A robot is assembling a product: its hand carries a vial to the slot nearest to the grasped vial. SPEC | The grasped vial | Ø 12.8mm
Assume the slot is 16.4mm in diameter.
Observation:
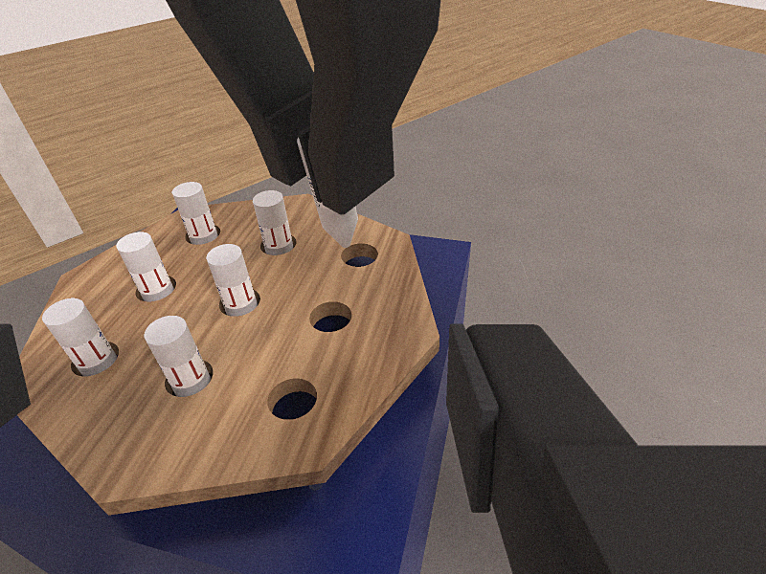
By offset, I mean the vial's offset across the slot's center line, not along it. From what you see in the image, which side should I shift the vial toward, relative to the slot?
The left
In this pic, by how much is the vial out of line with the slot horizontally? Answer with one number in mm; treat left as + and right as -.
-9 mm
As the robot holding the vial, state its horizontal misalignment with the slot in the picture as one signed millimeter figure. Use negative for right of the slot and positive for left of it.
-9 mm
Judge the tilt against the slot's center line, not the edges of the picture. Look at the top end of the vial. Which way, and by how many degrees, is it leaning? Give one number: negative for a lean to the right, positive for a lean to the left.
+6°
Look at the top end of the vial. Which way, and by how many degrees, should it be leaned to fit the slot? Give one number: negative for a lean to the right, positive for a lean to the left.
-6°
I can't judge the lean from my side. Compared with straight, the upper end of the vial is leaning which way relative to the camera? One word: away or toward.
toward
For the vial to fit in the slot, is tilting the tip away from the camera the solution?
No
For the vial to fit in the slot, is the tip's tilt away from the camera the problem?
Yes
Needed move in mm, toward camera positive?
8 mm
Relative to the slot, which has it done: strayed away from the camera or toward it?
away
